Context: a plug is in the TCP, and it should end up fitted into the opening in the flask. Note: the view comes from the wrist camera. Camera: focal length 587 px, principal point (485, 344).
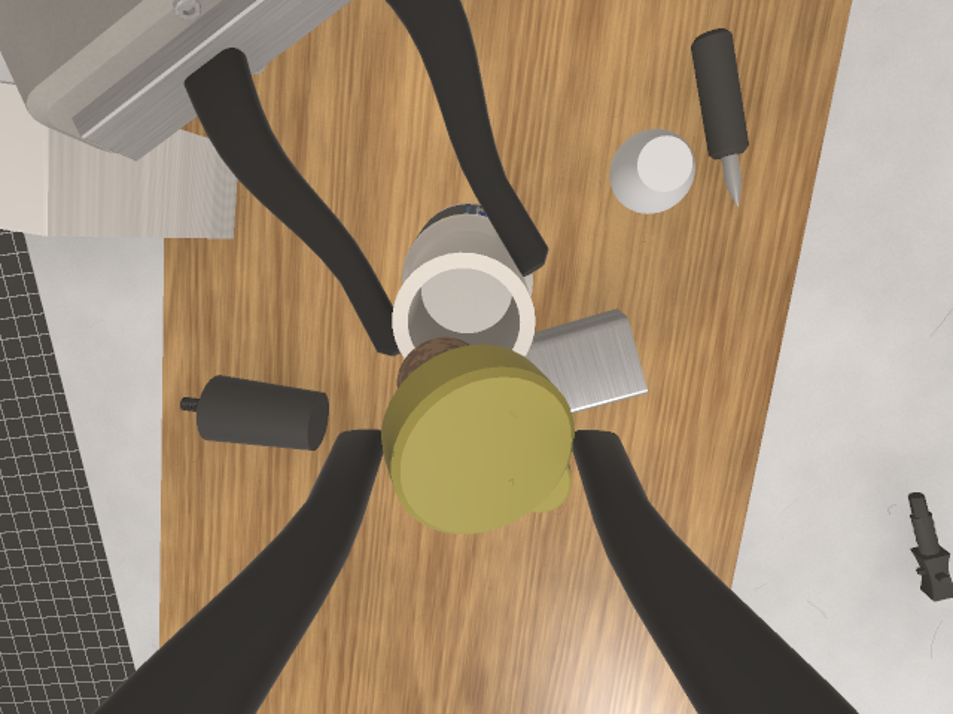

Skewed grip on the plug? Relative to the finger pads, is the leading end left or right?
Left

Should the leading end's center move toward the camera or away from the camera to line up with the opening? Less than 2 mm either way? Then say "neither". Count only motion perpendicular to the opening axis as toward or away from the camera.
Toward

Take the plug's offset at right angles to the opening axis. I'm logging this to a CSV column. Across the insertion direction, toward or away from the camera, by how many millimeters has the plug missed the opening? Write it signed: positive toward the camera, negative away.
-9

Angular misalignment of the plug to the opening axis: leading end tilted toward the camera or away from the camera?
Toward

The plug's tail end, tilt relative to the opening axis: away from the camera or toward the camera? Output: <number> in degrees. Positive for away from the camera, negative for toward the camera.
2

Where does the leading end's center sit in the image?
(441, 378)

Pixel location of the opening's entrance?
(463, 323)

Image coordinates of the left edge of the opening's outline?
(407, 316)

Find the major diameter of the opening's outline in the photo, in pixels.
112 px

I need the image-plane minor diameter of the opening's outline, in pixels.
107 px

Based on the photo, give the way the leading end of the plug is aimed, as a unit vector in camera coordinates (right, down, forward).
[-0.32, -0.38, 0.87]

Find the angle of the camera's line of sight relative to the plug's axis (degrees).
30°

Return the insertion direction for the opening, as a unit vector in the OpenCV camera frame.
[-0.01, -0.33, 0.94]

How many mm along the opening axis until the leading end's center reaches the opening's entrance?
4 mm

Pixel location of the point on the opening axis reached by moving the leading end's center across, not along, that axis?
(463, 330)

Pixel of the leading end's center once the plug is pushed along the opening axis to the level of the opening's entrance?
(442, 370)
